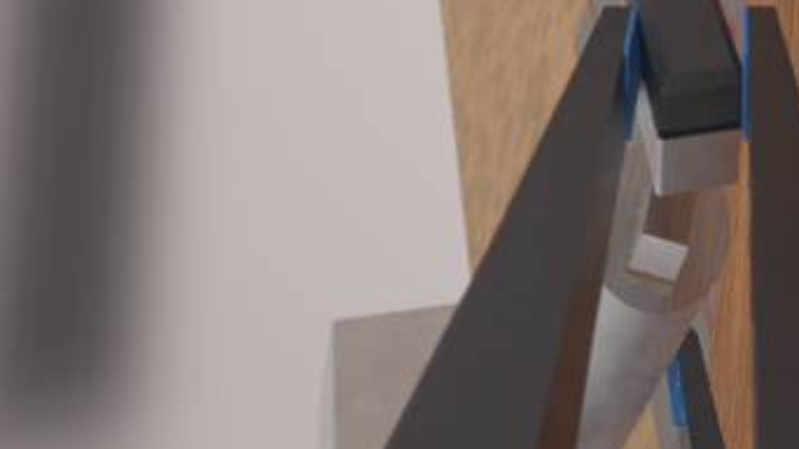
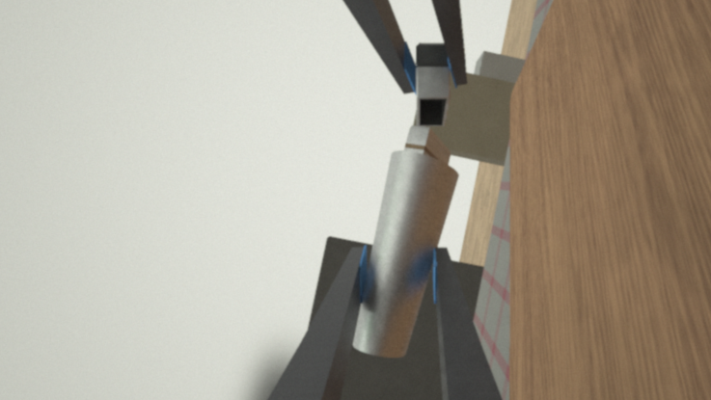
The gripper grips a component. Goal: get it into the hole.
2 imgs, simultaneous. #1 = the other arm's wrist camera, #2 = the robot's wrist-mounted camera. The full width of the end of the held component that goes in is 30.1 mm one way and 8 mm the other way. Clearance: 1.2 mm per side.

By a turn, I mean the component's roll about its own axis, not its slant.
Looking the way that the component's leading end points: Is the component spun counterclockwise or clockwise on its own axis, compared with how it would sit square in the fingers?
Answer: counterclockwise
